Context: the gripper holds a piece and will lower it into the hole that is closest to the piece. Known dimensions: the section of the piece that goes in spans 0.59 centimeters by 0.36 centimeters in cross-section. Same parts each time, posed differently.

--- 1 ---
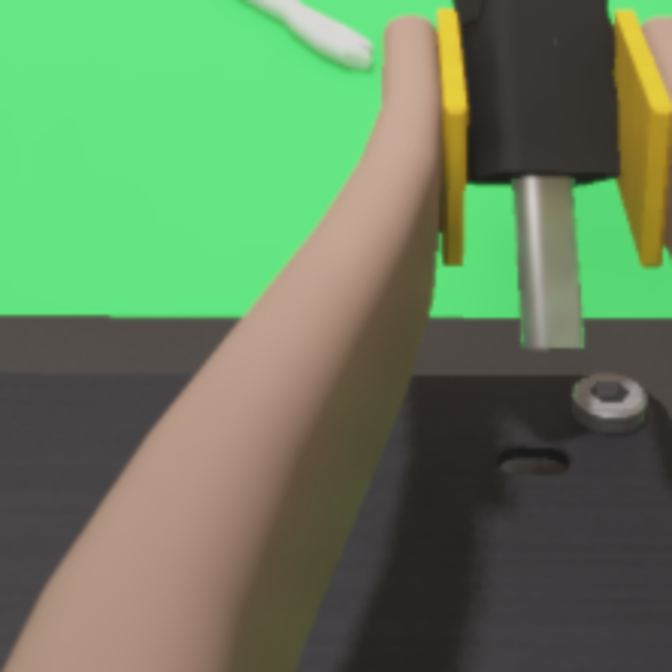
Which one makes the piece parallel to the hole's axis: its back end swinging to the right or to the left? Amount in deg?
6° right
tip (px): (553, 349)
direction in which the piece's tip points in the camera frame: [0.04, 0.97, -0.25]

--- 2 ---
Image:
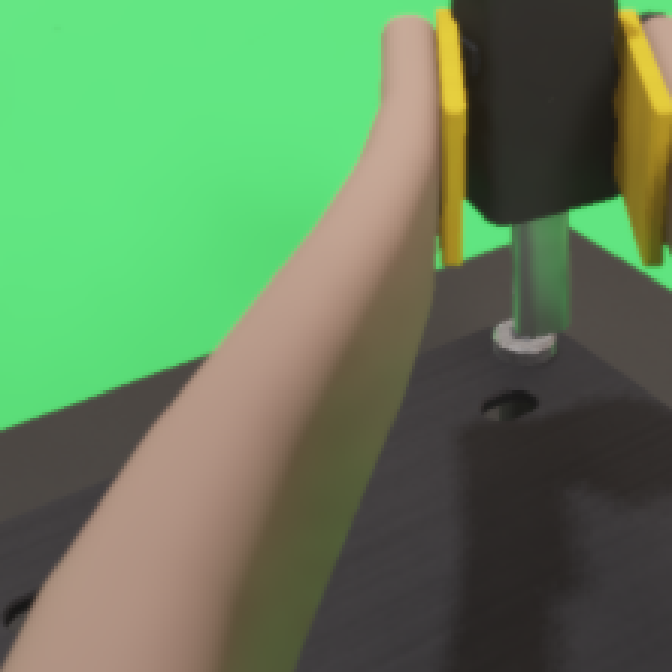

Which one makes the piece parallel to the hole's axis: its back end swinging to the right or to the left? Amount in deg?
3° right
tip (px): (542, 325)
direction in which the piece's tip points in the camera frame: [0.06, 0.93, 0.35]

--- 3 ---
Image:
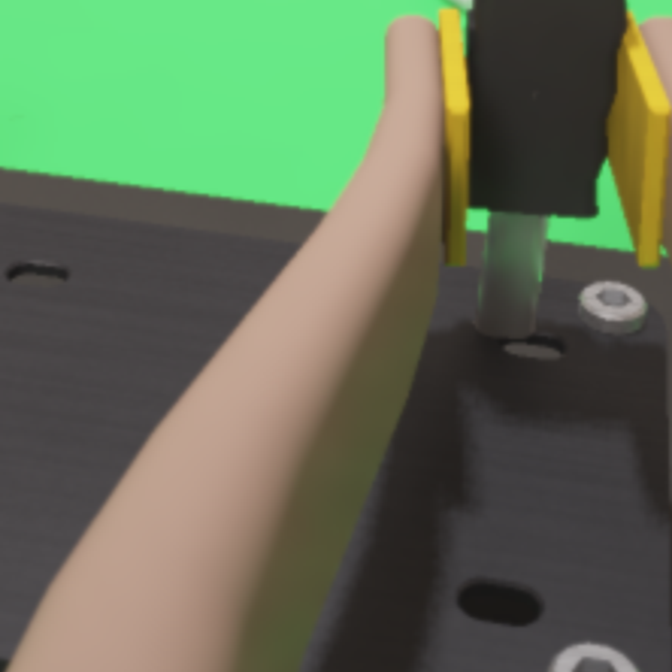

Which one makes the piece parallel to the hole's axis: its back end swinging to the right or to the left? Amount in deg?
2° left
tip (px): (503, 328)
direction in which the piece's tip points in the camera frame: [-0.10, 0.94, 0.32]

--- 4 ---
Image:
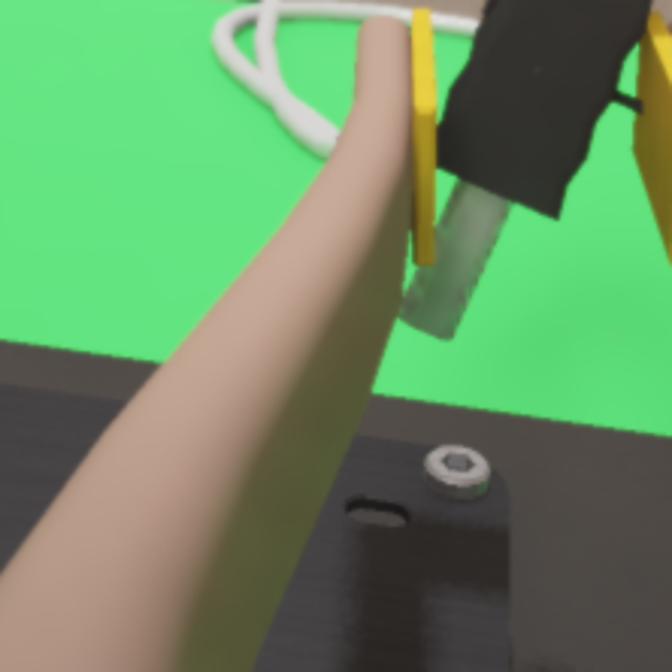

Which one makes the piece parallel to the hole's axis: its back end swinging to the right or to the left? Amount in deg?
16° left
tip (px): (423, 327)
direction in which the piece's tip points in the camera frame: [-0.41, 0.91, 0.07]

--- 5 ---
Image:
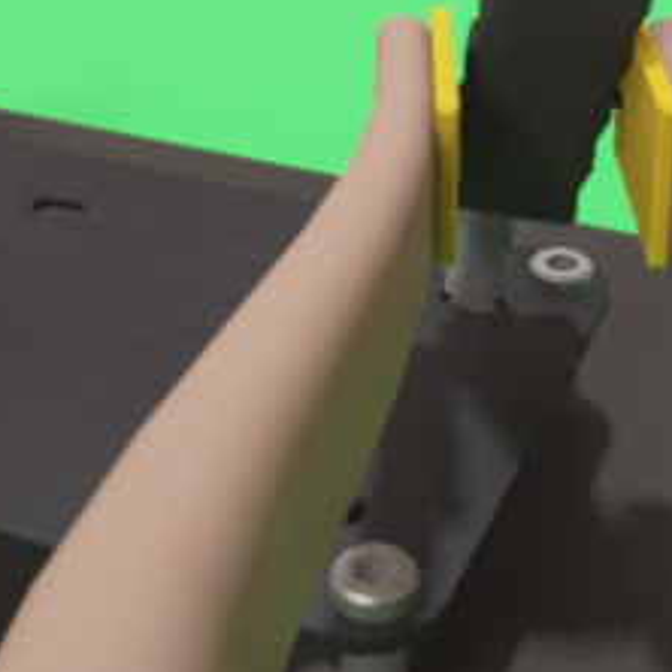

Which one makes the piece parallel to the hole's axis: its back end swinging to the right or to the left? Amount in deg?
12° left
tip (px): (471, 289)
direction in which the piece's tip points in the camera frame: [-0.19, 0.81, 0.56]

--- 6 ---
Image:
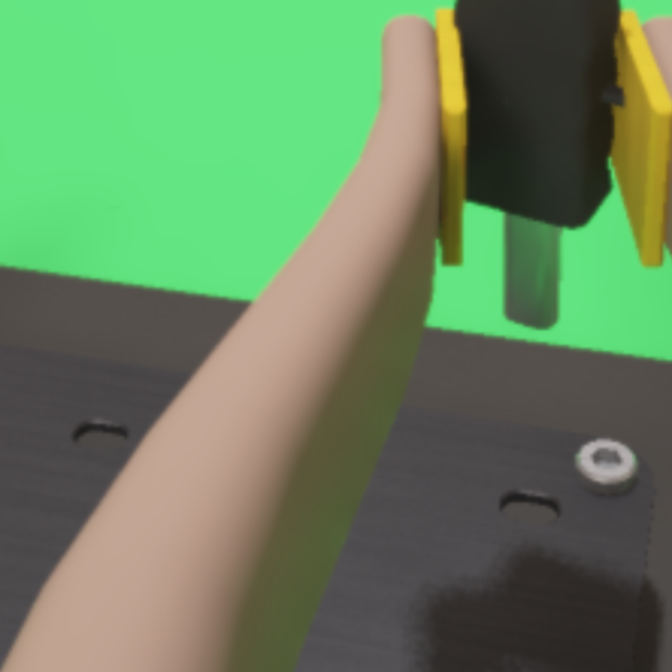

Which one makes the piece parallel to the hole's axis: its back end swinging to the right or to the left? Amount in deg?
0°
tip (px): (530, 316)
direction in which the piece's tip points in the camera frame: [0.02, 0.90, 0.43]

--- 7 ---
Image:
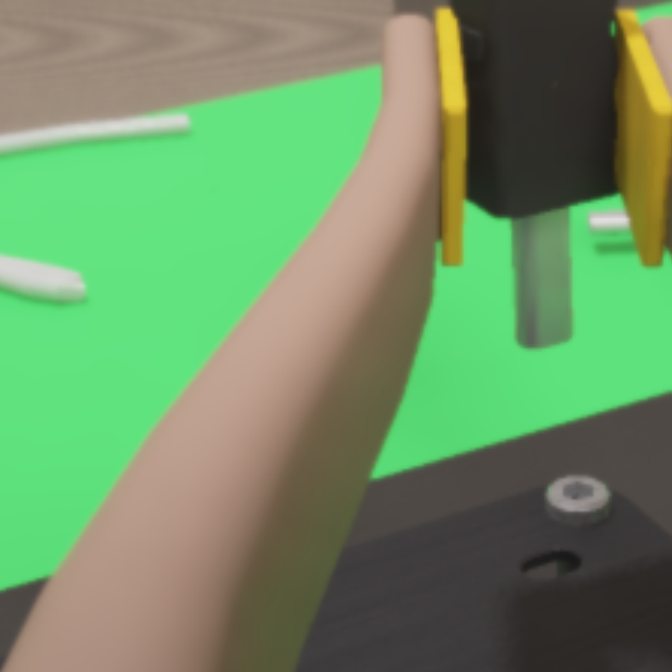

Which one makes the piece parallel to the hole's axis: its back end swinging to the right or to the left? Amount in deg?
0°
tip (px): (544, 339)
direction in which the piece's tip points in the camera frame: [0.05, 0.97, 0.22]
